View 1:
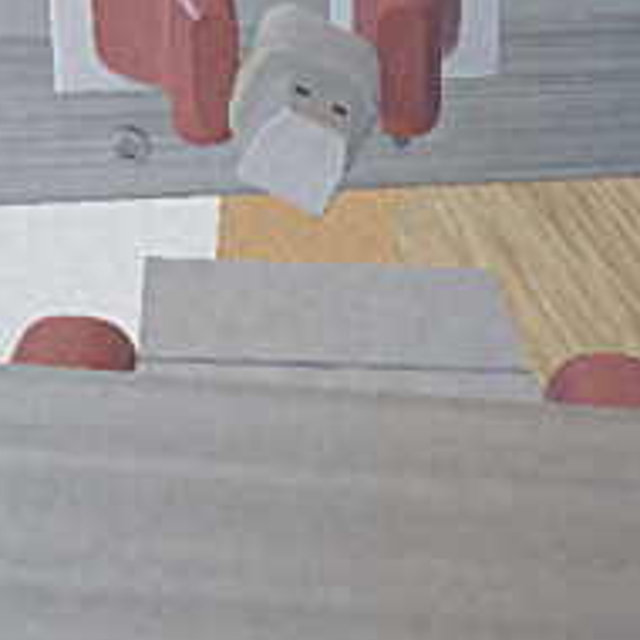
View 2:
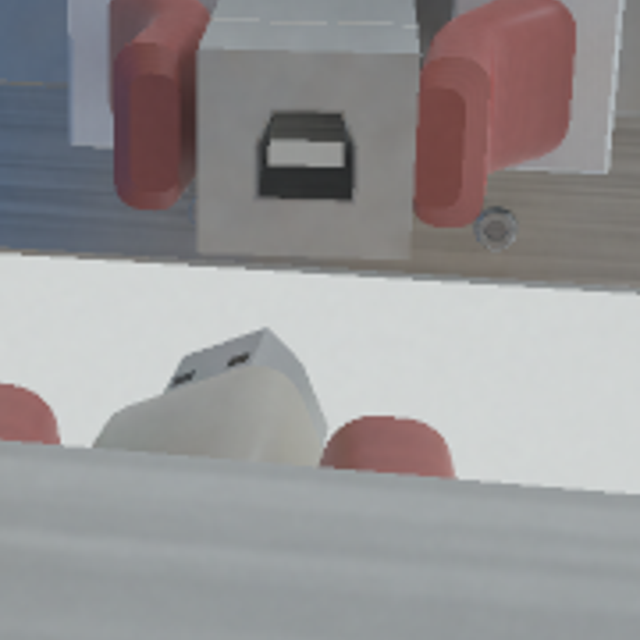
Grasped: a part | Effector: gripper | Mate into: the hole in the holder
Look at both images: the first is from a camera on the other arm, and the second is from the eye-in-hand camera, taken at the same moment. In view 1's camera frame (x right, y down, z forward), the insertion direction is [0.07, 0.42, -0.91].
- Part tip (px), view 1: [298, 160]
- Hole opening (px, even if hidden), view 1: [310, 413]
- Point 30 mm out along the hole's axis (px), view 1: [287, 227]
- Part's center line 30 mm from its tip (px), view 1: [310, 55]
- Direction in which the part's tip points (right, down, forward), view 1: [-0.01, 0.44, -0.90]
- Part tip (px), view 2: [247, 393]
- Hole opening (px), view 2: [305, 156]
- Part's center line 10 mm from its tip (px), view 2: [223, 450]
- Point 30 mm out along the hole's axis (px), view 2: [293, 257]
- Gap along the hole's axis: 52.0 mm
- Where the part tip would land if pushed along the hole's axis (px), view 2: [282, 179]
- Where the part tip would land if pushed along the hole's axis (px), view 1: [342, 448]

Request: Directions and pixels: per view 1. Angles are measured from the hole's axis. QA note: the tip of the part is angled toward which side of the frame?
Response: Left

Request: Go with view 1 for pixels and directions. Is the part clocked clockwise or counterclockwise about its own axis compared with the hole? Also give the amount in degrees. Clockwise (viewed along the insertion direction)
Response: Counterclockwise, 23 deg

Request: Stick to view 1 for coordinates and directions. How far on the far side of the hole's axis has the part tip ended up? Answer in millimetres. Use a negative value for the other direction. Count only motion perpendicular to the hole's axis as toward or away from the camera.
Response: 2.5

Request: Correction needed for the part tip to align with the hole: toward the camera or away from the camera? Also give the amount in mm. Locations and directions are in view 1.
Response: Toward, 2.5 mm

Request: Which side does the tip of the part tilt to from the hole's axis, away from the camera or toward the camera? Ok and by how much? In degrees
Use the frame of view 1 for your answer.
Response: Away, 1 deg

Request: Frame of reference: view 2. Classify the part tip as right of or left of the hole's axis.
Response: Left

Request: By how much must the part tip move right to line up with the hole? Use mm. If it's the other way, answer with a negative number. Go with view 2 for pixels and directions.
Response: 2.0

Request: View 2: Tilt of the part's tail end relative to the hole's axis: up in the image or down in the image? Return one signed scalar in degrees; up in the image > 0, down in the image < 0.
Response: 2

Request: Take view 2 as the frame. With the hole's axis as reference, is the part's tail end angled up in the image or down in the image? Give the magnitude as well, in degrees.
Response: Up, 2 deg
